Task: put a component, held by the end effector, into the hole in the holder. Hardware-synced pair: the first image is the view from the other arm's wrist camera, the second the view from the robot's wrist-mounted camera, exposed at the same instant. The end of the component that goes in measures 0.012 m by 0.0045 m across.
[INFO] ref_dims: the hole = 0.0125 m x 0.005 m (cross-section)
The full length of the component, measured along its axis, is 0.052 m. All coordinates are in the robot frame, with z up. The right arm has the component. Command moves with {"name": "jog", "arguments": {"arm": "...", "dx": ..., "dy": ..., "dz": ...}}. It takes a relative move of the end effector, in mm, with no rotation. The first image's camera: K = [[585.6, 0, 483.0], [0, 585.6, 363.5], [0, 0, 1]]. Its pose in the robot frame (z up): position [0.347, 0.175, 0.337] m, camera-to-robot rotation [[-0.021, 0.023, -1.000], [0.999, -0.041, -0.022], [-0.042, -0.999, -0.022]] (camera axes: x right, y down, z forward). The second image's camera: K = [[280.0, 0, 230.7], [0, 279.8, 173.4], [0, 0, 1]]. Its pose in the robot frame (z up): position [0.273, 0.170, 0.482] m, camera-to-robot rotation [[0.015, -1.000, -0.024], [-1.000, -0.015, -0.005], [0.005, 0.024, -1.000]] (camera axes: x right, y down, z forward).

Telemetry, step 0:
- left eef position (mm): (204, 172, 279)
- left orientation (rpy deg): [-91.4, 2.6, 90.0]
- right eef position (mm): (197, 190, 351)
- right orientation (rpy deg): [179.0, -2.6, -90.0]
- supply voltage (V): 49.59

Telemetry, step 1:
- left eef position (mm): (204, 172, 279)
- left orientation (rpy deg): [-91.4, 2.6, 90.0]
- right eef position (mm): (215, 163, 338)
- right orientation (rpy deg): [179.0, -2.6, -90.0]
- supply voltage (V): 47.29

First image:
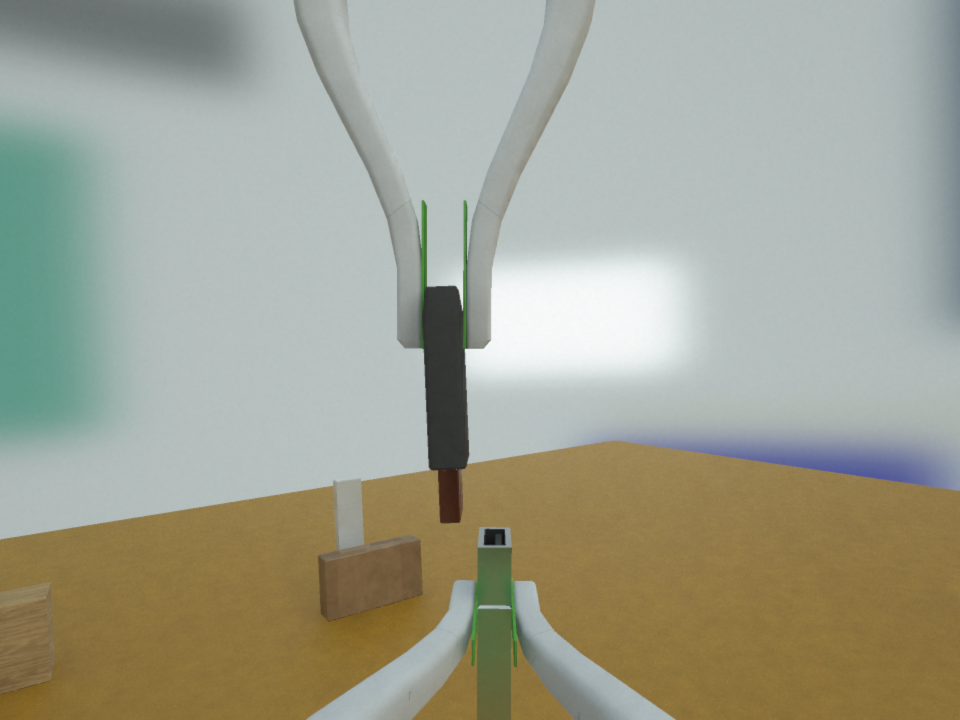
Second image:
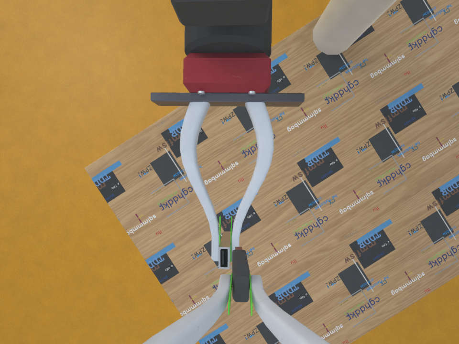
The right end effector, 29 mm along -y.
{"name": "jog", "arguments": {"arm": "right", "dx": 0, "dy": -29, "dz": 0}}
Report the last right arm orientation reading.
[179.0, -2.6, -90.0]
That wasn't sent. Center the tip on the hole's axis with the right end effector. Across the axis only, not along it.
{"name": "jog", "arguments": {"arm": "right", "dx": -4, "dy": 10, "dz": 0}}
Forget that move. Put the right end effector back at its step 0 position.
{"name": "jog", "arguments": {"arm": "right", "dx": -18, "dy": 27, "dz": 13}}
